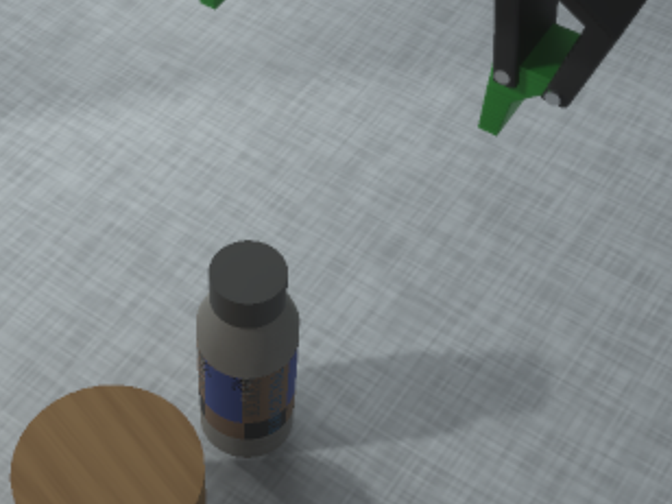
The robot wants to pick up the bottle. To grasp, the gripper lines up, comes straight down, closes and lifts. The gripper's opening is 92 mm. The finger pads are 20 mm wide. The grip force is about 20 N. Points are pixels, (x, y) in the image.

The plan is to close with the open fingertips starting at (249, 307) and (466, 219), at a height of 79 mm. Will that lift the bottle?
No
